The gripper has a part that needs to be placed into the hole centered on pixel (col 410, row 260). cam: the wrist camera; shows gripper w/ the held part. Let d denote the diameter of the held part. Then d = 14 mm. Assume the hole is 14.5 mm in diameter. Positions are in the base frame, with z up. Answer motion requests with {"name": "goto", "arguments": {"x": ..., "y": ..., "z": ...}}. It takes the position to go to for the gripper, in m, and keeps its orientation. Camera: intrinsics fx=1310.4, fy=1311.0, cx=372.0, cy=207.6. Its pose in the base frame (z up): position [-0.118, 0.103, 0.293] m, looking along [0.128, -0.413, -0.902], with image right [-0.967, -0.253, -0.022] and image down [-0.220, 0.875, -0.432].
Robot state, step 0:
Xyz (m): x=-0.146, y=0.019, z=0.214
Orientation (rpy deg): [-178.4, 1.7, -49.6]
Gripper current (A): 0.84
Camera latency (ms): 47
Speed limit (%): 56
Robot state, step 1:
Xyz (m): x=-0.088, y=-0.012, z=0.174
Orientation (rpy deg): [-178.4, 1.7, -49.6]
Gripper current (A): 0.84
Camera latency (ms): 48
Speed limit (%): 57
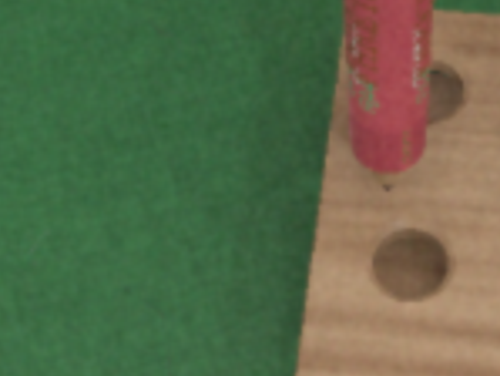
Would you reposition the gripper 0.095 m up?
{"name": "goto", "arguments": {"x": -0.088, "y": -0.012, "z": 0.269}}

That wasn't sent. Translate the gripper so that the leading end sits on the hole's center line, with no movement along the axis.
{"name": "goto", "arguments": {"x": -0.096, "y": 0.002, "z": 0.174}}

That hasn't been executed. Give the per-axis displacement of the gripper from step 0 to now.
x=0.058, y=-0.031, z=-0.040
